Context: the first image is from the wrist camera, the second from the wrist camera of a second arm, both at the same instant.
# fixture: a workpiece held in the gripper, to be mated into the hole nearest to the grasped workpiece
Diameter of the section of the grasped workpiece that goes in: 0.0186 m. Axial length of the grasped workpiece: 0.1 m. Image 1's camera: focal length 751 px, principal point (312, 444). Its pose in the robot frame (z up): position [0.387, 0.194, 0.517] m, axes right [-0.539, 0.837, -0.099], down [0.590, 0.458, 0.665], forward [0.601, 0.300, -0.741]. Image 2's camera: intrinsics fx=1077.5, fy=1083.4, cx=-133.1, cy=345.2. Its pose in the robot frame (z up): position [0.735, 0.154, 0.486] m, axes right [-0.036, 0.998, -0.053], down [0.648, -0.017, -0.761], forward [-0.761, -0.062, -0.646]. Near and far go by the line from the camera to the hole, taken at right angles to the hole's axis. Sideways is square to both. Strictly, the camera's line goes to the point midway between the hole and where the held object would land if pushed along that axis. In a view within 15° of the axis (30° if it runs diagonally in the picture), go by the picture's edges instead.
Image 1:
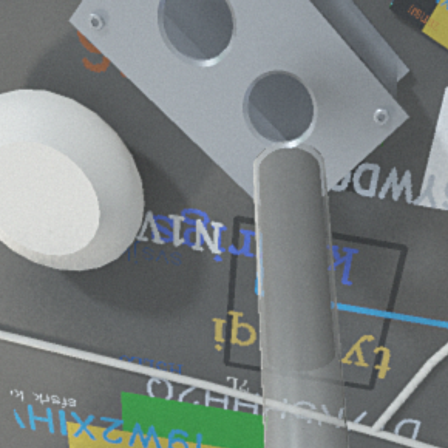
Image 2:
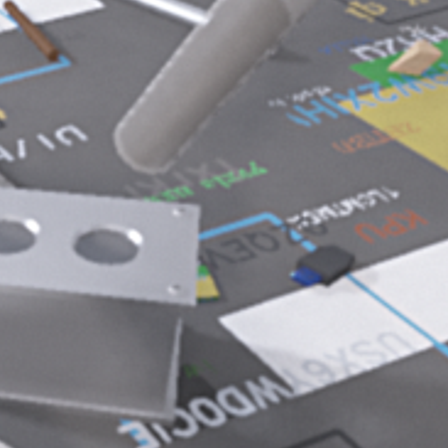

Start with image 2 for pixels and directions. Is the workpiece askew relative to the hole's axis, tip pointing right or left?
Left
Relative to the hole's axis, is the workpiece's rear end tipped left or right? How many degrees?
25° right
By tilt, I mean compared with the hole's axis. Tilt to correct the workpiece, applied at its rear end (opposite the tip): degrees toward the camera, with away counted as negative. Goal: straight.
-14°
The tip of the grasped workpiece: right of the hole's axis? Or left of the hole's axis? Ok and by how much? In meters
0.0067 m right
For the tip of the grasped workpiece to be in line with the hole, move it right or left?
Left
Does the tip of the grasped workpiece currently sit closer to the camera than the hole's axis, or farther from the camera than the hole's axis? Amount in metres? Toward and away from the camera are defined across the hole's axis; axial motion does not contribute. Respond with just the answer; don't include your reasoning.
0.0024 m farther
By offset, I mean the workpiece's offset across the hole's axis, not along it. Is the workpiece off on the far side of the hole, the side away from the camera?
Yes
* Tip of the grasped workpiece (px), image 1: (289, 164)
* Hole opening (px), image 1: (279, 110)
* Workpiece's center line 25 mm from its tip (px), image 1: (294, 246)
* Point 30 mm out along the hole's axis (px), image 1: (264, 150)
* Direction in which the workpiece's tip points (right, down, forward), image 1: [-0.06, -0.93, 0.35]
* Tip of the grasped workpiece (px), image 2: (141, 149)
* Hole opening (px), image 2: (106, 243)
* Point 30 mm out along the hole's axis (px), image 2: (116, 156)
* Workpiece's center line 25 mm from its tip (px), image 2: (191, 90)
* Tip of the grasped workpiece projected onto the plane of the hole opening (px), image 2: (129, 241)
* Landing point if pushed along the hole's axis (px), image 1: (302, 122)
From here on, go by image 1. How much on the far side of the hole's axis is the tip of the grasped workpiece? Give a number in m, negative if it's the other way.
+0.0005
